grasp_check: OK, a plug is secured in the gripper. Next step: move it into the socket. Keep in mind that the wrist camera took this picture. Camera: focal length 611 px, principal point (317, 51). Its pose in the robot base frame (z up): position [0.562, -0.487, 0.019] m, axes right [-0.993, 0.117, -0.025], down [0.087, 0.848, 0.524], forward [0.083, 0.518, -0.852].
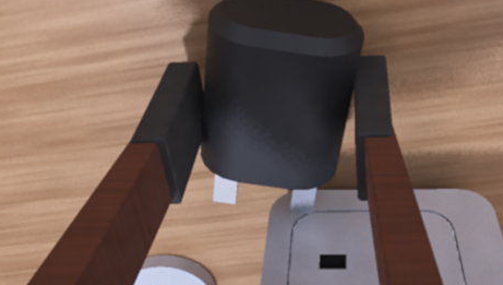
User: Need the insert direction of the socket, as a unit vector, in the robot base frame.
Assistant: [0.08, 1.00, 0.00]
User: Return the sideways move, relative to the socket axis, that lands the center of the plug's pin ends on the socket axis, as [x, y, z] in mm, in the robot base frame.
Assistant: [-31.0, 2.5, 18.3]
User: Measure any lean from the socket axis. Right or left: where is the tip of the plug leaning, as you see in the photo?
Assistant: left
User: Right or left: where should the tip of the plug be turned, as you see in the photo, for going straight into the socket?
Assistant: right
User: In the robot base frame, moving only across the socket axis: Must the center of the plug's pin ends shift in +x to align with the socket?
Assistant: no
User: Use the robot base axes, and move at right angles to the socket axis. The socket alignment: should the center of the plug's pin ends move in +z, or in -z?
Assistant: +z
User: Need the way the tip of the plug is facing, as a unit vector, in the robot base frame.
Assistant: [0.26, 0.97, 0.01]
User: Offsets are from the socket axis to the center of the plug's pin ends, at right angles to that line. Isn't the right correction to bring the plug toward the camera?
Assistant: Yes
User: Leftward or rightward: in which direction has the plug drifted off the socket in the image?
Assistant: Leftward
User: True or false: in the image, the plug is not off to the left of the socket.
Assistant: False
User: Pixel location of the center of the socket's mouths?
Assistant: (374, 261)
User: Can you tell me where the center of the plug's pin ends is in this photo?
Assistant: (263, 204)
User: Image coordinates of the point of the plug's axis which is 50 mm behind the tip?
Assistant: (282, 58)
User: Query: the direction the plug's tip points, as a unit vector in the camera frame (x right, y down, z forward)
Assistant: [-0.14, 0.84, 0.52]
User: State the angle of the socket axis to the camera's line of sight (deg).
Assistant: 40 deg
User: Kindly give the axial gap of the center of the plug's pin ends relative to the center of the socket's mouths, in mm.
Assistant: 2.6 mm
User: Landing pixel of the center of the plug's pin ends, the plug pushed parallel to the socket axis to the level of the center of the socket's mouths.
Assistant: (263, 210)
